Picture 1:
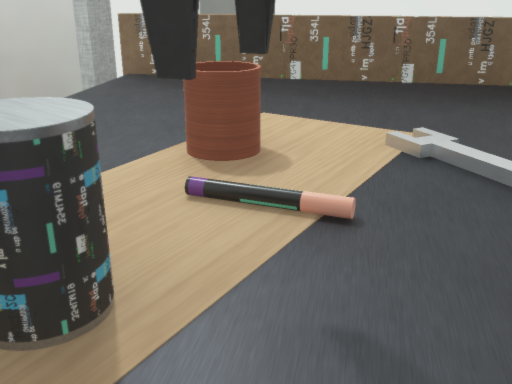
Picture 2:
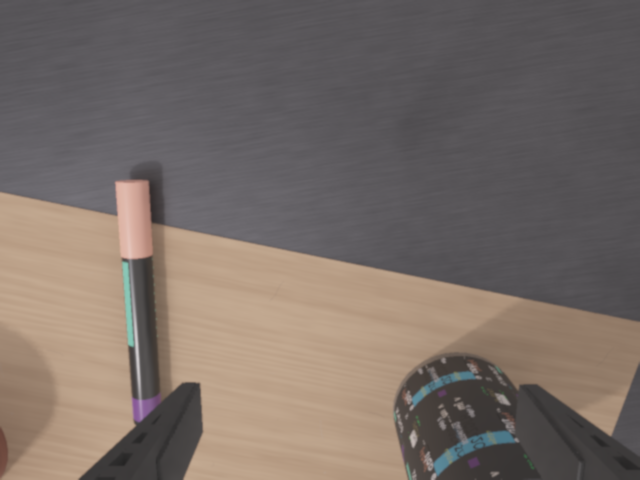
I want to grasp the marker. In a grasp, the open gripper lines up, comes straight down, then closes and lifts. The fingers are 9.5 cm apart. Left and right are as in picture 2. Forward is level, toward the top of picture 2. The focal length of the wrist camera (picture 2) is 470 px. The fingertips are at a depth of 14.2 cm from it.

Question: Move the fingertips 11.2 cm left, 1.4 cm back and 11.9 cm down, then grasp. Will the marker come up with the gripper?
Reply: Yes

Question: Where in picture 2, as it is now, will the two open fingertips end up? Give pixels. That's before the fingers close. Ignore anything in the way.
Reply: (59, 308) and (228, 309)

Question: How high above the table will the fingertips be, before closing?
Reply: 0.9 cm

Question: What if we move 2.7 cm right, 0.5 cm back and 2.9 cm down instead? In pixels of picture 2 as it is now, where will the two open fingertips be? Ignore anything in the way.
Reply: (297, 376) and (558, 377)

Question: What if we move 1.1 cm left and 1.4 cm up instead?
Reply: (147, 435) and (494, 437)

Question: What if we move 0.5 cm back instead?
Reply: (203, 423) and (514, 425)

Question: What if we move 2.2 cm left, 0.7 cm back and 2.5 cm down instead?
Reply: (160, 385) and (425, 386)

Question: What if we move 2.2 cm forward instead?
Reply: (197, 338) and (522, 339)

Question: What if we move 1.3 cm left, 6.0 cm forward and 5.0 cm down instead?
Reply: (194, 191) and (443, 191)

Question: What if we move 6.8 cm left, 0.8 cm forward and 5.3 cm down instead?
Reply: (69, 316) and (300, 317)
